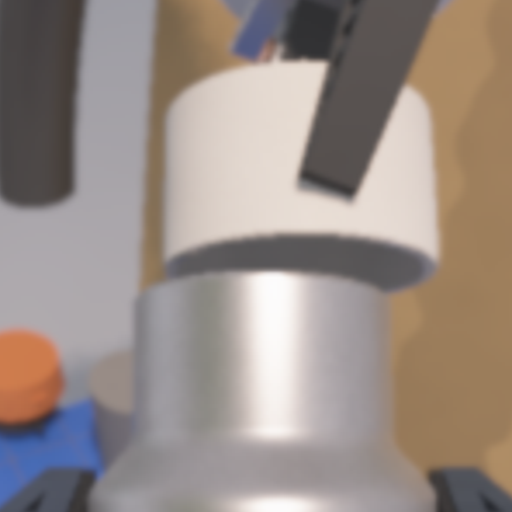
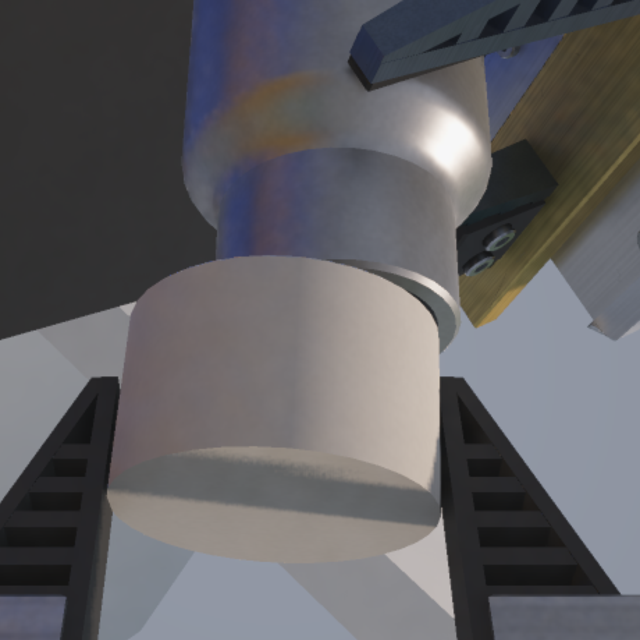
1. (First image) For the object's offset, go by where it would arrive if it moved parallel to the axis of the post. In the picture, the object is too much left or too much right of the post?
Too much right
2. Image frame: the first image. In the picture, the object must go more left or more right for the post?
More left
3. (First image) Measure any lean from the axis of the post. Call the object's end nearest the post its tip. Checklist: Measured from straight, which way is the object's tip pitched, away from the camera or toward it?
The tip is pitched 2° toward the camera.
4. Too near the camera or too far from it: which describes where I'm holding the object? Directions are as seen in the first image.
Too far from it.
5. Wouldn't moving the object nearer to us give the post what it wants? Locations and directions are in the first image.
Yes
